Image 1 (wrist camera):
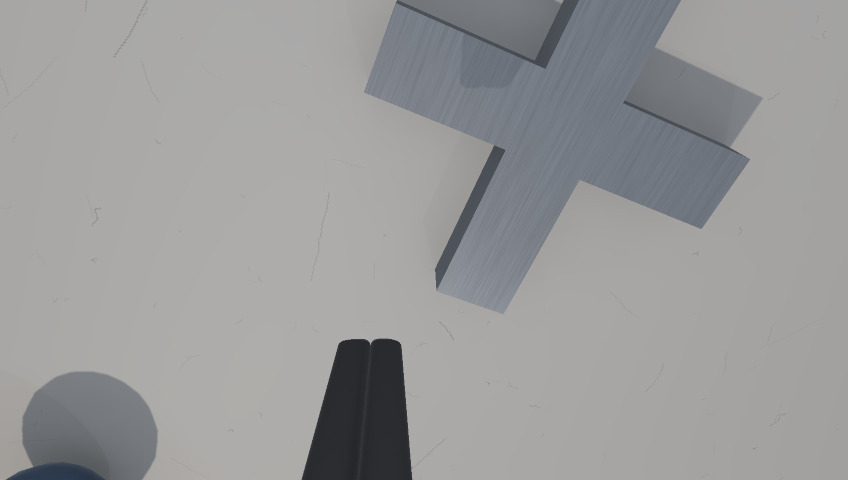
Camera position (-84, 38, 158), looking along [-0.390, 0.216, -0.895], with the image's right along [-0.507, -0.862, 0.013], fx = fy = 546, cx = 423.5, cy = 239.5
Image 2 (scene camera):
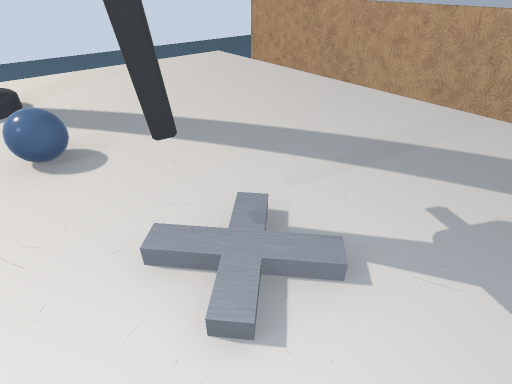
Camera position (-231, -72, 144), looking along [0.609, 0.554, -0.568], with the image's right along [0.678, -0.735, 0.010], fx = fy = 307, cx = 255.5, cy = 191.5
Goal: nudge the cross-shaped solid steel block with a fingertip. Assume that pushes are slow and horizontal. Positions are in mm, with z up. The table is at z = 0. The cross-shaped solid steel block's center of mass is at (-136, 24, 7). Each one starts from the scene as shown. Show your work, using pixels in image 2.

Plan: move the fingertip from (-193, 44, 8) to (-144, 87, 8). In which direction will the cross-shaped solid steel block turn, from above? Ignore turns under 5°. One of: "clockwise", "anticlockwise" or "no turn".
Center of mass: (244, 250)
Path: (143, 286) to (173, 210)
Looking along the push, its line passes 52 mm left of the center of mass.
Pushing on the left turns it clockwise.
Answer: clockwise

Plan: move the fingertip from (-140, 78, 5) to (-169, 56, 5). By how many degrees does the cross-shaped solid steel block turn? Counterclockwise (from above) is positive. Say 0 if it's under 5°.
Center of mass: (244, 250)
Path: (186, 217) to (169, 255)
Looking along the push, its line passes 45 mm right of the center of mass.
Pushing on the right turns it counterclockwise.
Answer: 21

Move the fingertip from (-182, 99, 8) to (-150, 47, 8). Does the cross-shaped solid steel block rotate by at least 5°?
Center of mass: (244, 250)
Path: (114, 228) to (203, 242)
The line of the push goes through the center of mass.
That leaves almost no lever to turn it.
Answer: No
